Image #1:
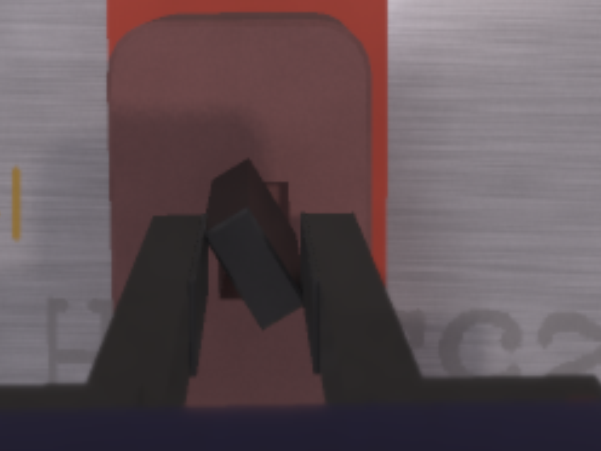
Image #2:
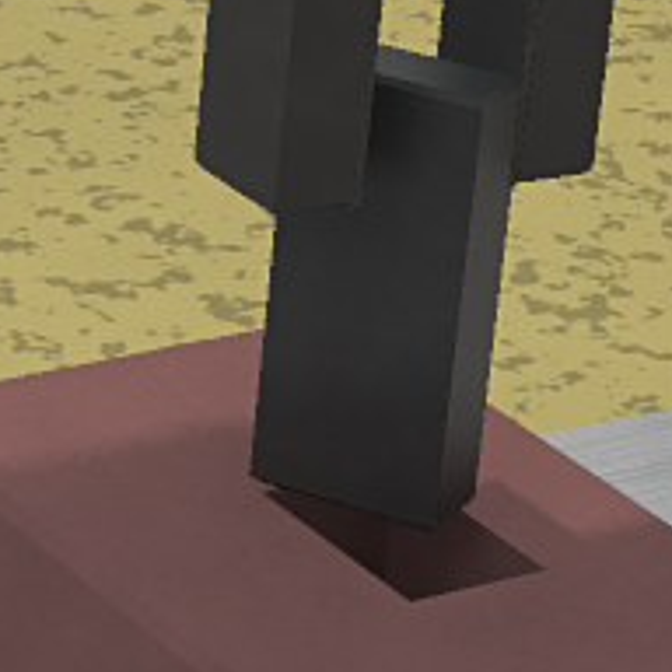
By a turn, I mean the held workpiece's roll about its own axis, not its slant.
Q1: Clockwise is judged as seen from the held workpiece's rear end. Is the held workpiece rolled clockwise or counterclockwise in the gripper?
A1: counterclockwise
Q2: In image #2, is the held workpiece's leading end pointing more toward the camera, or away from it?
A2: away
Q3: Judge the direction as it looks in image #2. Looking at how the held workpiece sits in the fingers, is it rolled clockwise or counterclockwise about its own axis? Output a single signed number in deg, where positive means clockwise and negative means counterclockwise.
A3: -31
